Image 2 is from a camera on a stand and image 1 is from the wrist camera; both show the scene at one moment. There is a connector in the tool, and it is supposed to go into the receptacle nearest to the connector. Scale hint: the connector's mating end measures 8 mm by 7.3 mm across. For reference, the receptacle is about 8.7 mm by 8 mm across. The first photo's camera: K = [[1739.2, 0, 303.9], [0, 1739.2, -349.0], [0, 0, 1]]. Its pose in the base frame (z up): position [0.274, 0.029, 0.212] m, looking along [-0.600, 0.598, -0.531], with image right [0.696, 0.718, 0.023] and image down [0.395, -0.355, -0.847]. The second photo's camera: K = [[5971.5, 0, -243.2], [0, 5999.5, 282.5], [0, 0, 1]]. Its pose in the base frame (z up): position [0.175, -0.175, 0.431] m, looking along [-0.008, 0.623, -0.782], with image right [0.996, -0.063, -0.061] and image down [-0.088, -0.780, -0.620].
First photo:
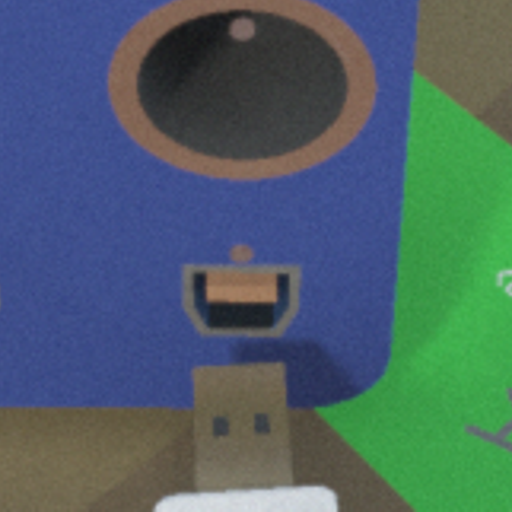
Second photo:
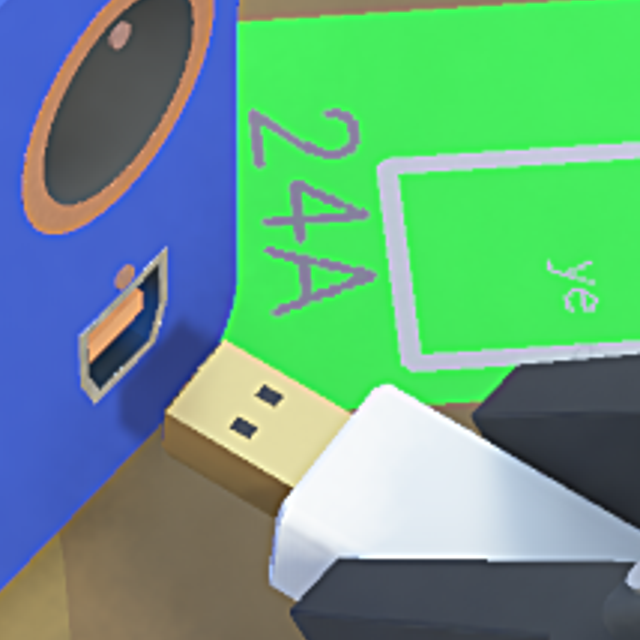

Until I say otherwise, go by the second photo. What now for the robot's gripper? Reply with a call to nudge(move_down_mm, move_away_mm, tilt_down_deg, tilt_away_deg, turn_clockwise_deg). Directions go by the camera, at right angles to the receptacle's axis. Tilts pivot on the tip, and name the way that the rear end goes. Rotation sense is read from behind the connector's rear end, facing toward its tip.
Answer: nudge(-1.9, -2.9, 1, -7, 0)
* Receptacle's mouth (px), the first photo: (241, 301)
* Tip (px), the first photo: (238, 385)
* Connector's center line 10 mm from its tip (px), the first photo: (243, 496)
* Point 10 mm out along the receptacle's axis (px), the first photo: (238, 399)
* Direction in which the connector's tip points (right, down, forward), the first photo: [-0.08, -0.61, 0.79]
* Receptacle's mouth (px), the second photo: (123, 332)
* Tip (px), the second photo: (188, 401)
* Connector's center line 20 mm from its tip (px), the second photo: (414, 535)
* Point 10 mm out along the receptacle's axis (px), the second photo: (230, 397)
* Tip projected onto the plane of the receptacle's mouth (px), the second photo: (123, 361)
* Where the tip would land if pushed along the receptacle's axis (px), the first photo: (239, 325)

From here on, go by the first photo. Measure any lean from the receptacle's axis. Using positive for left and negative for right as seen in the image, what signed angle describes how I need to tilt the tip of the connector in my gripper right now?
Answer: -4°

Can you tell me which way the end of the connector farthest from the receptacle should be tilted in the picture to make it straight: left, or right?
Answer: Left

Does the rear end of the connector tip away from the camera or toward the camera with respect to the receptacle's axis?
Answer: Away

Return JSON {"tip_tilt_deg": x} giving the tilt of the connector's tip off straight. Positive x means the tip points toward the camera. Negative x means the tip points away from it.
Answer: {"tip_tilt_deg": 5}
